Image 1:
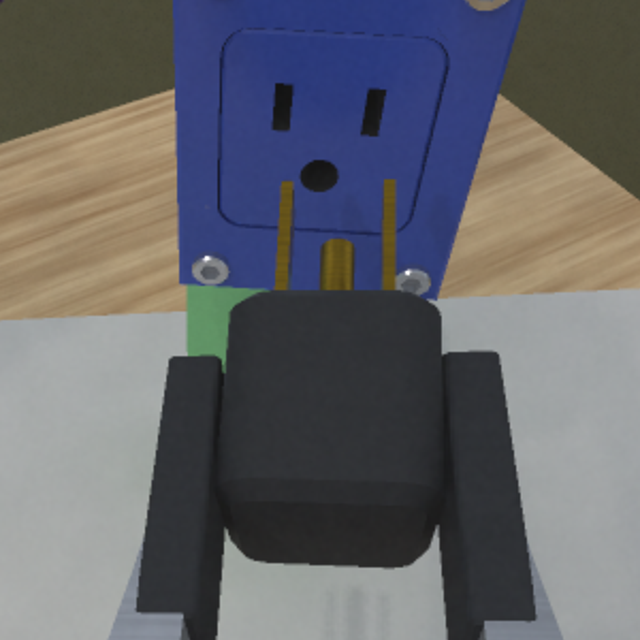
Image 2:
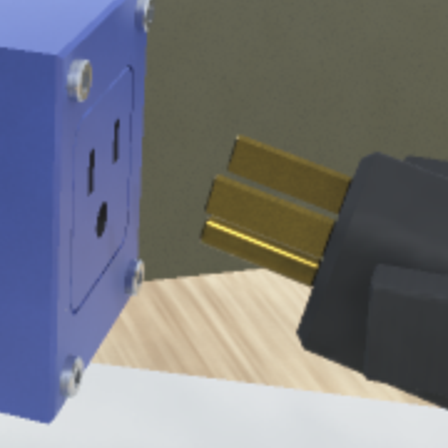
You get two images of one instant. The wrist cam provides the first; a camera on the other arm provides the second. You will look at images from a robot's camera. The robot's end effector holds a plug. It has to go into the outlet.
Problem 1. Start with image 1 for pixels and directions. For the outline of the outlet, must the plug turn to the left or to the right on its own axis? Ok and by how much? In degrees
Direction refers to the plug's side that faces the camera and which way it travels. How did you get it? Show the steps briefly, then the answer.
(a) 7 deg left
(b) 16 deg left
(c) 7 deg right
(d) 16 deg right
Across its leading end, its midline runs from (284, 220) to (392, 218)
Matched to the outlet, that would run from (284, 216) to (391, 222)
So it's rolled about 7° to the left
=> c

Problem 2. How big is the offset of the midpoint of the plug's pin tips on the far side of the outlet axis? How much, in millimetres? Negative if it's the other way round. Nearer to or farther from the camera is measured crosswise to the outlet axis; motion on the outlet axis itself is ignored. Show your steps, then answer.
Image 1: leading end at (338, 219), outlet at (323, 142)
Image 2: leading end at (212, 198), outlet at (103, 186)
Let g be the gap along the axis, d the offset away from image 1's camera, and s the offset to the right in image 1
s ≈ 2.0 mm
In image 1 it looks 9.8 mm out along the axis: 0.57 g + 0.82 d - 0.01 s = 9.8
In image 2 it looks 17.1 mm out along the axis: 0.96 g + 0.14 d + 0.22 s = 17.1
Solving: g = 17.4 mm, d = -0.1 mm
=> -0.1

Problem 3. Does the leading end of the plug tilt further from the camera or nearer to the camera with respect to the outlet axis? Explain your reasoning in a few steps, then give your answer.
If it were straight, the plug would be seen about 39° from end-on
It's seen about 52° from end-on
Its rear end leans 52 - 39 = 13° further from the camera, so its leading end points nearer to the camera
=> nearer

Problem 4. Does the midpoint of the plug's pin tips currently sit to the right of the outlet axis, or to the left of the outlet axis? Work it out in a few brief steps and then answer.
Leading end at (338, 219), outlet at (323, 142)
Gap along the axis ≈ 17.3 mm
Pushed straight in, it lands at (337, 141)
Its miss has a component of 13.8 px to the right
Scale that way ≈ 6.98 px/mm
Offset = 13.8 / 6.98 = 2.0 mm
=> right

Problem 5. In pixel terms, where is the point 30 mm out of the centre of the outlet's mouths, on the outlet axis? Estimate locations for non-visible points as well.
(322, 286)

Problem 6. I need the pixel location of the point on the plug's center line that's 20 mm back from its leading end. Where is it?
(333, 350)

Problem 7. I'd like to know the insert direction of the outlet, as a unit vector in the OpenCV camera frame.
[0.08, -0.81, 0.58]

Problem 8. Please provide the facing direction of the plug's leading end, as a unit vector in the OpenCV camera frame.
[0.08, -0.92, 0.38]

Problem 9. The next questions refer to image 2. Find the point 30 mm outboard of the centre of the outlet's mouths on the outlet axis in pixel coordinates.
(292, 219)

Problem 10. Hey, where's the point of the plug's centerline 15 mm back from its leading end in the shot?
(305, 235)

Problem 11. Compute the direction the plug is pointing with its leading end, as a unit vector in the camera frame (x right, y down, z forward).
[-0.90, -0.33, 0.28]

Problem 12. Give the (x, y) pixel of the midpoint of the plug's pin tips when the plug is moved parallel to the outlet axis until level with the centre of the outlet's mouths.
(106, 179)

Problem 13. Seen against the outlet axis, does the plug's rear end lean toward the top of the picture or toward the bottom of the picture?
down

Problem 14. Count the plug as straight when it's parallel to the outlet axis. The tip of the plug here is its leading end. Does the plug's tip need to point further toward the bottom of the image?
Yes
